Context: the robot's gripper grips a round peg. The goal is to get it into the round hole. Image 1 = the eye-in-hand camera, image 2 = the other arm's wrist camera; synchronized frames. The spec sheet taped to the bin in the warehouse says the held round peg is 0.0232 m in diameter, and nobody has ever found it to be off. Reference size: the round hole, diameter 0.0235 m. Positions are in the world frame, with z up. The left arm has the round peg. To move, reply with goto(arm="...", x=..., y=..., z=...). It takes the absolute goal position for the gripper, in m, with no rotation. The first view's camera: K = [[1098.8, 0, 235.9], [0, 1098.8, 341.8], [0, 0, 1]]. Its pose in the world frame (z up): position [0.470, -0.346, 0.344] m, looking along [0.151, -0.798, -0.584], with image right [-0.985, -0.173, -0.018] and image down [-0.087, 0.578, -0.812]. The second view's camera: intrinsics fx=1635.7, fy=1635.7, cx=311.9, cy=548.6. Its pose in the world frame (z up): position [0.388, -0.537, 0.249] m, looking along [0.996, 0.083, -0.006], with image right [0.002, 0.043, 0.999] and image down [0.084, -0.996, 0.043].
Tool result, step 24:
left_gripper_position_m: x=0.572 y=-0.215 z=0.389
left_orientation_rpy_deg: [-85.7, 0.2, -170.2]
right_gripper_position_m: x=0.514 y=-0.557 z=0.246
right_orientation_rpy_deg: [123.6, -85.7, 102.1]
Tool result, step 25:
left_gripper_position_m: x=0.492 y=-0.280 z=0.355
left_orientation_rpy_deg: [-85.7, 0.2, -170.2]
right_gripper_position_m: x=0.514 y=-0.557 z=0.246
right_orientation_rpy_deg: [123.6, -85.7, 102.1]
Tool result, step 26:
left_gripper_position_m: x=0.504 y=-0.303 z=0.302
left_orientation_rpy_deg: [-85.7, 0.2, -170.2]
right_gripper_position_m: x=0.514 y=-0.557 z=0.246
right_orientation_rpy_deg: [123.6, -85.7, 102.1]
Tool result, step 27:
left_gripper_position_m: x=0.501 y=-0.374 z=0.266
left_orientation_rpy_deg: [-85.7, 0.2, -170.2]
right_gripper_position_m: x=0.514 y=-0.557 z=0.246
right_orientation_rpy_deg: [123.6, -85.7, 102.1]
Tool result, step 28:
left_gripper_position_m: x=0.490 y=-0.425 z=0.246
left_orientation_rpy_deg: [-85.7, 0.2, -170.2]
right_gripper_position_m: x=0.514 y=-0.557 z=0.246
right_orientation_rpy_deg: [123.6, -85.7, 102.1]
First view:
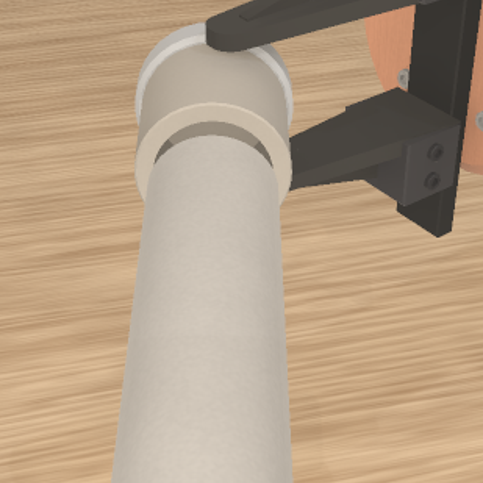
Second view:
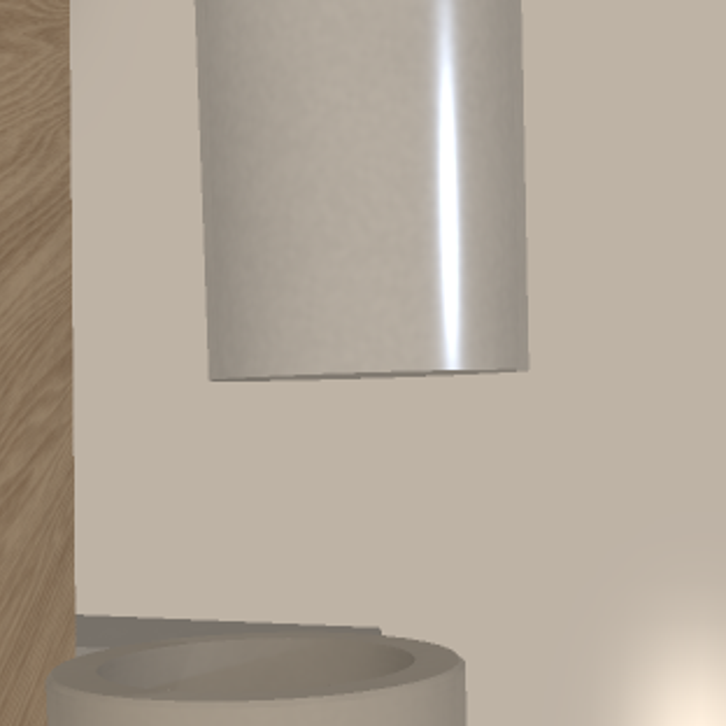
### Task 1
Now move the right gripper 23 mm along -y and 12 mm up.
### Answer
goto(arm="right", x=0.514, y=-0.580, z=0.258)
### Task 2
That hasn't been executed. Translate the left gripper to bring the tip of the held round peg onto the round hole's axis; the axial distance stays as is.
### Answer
goto(arm="left", x=0.491, y=-0.426, z=0.237)
